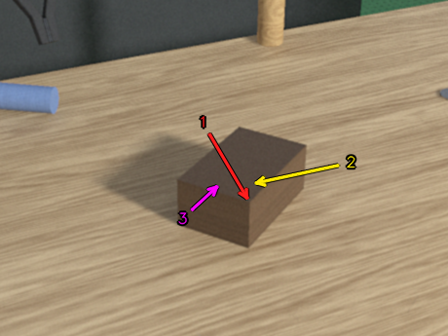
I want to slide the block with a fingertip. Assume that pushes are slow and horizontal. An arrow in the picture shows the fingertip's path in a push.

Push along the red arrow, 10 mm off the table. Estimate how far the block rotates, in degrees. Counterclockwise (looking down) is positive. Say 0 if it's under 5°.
-28
